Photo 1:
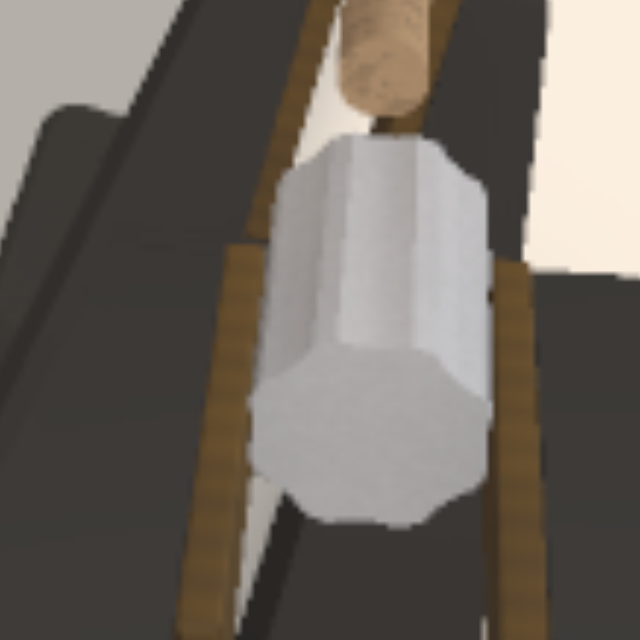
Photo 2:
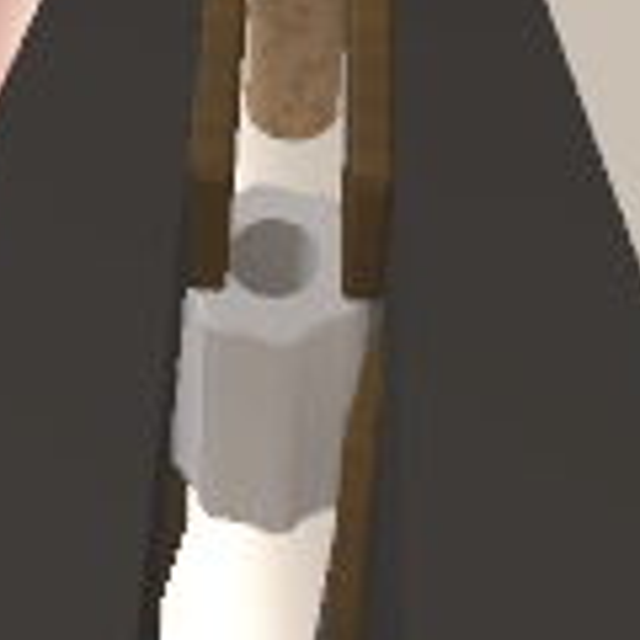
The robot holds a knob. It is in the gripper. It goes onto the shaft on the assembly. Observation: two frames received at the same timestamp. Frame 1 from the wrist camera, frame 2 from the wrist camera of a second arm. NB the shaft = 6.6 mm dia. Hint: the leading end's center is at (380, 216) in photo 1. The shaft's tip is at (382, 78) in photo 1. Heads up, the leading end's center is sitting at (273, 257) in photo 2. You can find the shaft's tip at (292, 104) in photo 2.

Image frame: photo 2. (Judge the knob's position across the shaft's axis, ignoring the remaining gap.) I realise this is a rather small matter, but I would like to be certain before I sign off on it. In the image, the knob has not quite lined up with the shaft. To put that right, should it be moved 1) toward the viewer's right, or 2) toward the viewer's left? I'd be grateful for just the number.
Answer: 1
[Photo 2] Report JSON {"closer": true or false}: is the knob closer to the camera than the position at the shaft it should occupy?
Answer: {"closer": true}
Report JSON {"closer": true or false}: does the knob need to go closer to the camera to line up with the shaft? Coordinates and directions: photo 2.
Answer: {"closer": false}
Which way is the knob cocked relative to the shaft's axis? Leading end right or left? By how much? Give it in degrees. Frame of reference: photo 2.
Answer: 0 degrees
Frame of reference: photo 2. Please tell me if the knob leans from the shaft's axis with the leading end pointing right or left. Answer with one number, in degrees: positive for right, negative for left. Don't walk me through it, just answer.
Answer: 0
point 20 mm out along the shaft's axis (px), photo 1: (375, 257)
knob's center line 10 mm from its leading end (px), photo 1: (374, 321)
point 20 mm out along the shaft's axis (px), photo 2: (283, 301)
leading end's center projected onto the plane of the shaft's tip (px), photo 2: (279, 132)
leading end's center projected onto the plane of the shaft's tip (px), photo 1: (384, 110)
